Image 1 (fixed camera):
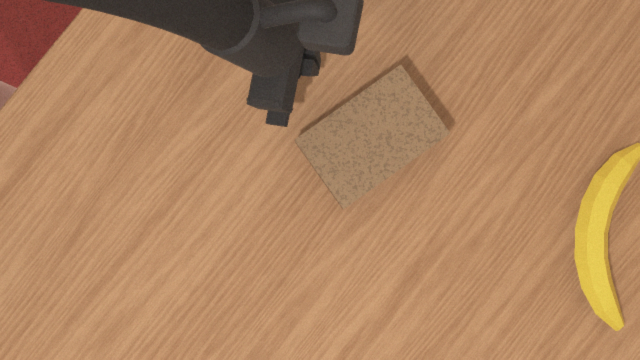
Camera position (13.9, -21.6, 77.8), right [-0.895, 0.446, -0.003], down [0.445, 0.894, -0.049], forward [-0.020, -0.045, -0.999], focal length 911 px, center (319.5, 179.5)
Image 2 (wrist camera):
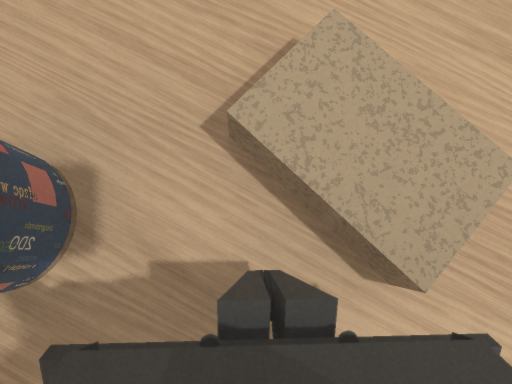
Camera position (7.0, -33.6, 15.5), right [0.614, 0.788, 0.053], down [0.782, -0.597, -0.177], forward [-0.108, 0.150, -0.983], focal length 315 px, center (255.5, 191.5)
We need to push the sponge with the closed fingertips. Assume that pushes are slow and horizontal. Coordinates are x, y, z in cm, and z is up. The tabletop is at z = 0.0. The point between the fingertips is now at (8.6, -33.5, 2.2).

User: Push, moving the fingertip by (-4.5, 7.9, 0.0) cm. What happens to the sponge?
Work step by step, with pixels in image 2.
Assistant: The push goes from (263, 279) to (337, 89).
In image 2, it goes mostly up.
The center of mass is at (362, 150). Projected to the push's height, it's at (369, 145).
The push's line passes left of the center of mass.
Pushing up, left of the center of mass, turns it clockwise.
Answer: It slides, and turns clockwise by about 40° (seen from above).

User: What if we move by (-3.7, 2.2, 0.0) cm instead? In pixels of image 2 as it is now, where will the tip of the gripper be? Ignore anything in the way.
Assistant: (249, 176)

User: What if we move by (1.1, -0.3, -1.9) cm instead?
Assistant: (270, 299)

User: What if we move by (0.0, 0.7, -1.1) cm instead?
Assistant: (273, 267)
